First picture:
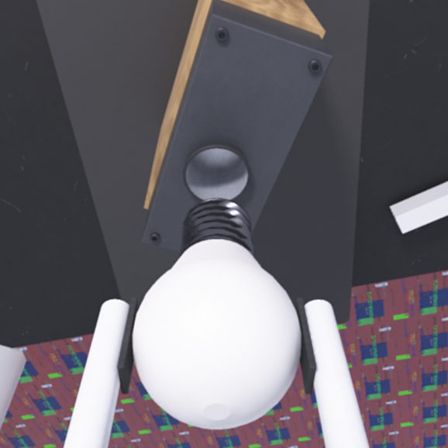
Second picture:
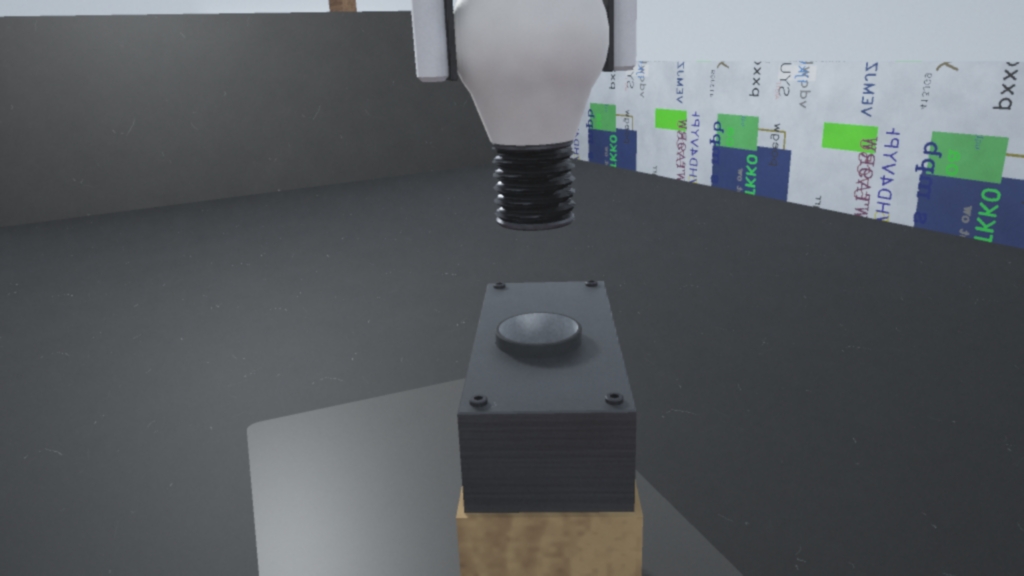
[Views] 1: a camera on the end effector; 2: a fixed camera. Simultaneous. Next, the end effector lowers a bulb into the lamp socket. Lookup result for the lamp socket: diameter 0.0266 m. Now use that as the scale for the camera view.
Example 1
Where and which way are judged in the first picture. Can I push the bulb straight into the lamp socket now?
Yes. It's lined up and straight, so push it straight in.

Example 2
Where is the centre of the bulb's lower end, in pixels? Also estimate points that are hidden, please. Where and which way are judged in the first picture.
(217, 225)

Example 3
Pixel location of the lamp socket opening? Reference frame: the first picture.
(216, 176)

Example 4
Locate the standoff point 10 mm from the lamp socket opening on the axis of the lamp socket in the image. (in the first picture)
(216, 188)

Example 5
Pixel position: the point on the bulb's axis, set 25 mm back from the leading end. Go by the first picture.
(217, 269)

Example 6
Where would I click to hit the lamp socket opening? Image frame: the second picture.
(538, 327)

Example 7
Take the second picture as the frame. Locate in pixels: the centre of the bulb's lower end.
(535, 221)

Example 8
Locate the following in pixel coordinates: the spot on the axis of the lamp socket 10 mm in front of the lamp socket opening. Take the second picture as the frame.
(537, 299)

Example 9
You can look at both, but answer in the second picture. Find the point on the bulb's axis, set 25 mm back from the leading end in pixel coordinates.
(532, 142)

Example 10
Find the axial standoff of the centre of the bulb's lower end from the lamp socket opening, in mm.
36.6 mm

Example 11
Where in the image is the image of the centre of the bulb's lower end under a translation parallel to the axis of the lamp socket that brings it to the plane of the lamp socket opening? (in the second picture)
(538, 327)

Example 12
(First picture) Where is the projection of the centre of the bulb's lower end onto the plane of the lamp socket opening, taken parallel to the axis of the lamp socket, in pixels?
(216, 176)
